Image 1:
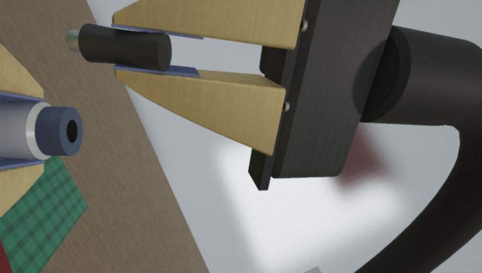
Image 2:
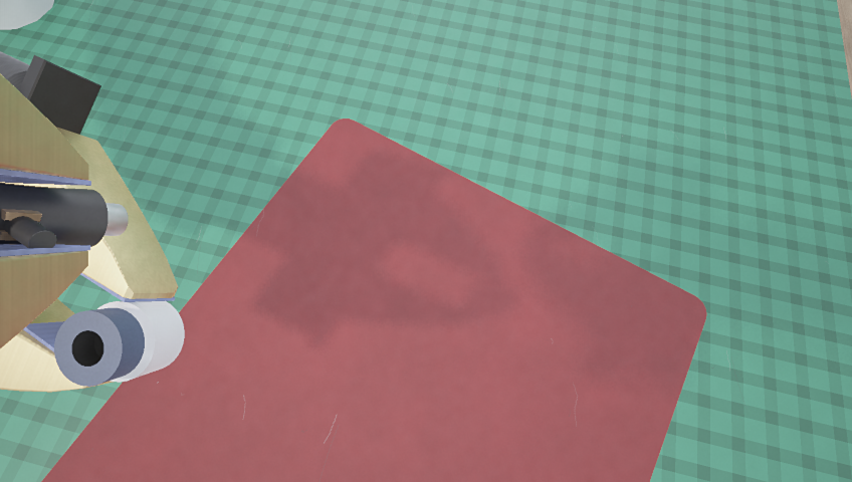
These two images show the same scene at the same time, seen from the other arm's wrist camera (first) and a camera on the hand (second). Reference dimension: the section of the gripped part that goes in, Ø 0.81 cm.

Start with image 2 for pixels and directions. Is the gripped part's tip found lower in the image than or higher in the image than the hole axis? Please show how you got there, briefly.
Tip at (117, 219), hole at (87, 348)
Gap along the axis ≈ 2.5 mm
Pushed straight in, it lands at (125, 220)
Its miss has a component of 124.8 px toward the top of the picture
Scale that way ≈ 3.92 px/mm
Offset = 124.8 / 3.92 = 31.8 mm
Answer: Higher
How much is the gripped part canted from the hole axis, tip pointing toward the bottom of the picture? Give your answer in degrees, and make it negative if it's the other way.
0
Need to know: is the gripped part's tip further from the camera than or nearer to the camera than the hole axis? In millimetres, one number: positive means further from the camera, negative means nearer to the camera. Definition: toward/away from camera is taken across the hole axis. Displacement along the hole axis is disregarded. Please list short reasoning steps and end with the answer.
Image 2: tip at (117, 219), hole at (87, 348)
Image 1: tip at (73, 41), hole at (72, 131)
Let g be the gap along the axis, d the offset away from image 2's camera, and s the offset downward in image 2
s ≈ -31.9 mm
In image 2 it looks -10.3 mm out along the axis: 0.7 g + 0.71 d + 0.11 s = -10.3
In image 1 it looks 0.4 mm out along the axis: 0.92 g - 0.35 d + 0.19 s = 0.4
Solving: g = 2.5 mm, d = -12.0 mm
Answer: -12.0
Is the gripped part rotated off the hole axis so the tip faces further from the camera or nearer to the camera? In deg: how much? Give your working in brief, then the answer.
If it were straight, the gripped part would be seen about 41° from end-on
It's seen about 56° from end-on
Its back end leans 56 - 41 = 15° further from the camera, so its tip points nearer to the camera
Answer: Nearer, 15°
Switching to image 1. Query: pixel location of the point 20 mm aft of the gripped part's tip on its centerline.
(125, 47)
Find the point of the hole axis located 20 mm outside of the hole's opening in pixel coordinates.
(126, 131)
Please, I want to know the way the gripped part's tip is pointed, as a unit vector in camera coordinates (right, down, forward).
[-0.99, -0.14, 0.05]
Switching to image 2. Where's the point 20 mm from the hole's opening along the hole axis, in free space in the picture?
(6, 367)
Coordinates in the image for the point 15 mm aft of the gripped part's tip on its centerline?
(48, 216)
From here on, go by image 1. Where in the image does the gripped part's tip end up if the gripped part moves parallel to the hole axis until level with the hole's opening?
(66, 40)
